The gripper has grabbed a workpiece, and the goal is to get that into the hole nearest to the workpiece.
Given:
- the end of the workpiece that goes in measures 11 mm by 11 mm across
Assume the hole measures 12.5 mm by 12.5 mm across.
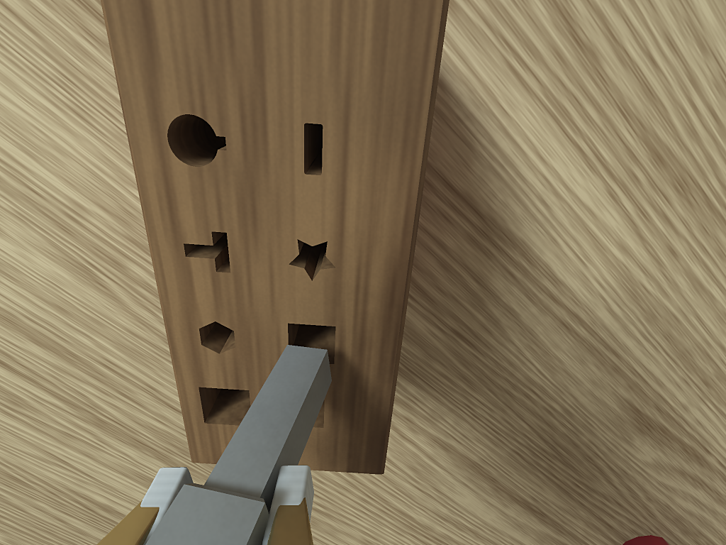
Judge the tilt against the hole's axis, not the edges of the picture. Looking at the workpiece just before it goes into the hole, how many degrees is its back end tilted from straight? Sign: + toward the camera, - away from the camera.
-8°
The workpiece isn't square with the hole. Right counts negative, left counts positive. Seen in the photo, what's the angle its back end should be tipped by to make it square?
-11°
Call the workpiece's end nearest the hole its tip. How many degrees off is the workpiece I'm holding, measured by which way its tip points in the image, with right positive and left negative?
11°
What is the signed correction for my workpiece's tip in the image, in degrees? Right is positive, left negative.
-11°
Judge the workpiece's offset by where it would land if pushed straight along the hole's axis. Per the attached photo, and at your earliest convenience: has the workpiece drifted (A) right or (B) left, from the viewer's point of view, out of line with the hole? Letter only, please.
A
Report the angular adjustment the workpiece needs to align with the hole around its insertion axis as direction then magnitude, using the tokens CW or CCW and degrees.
CW 7
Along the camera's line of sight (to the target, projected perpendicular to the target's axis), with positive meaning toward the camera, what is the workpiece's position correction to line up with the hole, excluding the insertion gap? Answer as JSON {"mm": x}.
{"mm": 3}
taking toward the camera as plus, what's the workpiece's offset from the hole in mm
-3 mm
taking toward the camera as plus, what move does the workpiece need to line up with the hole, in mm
+3 mm
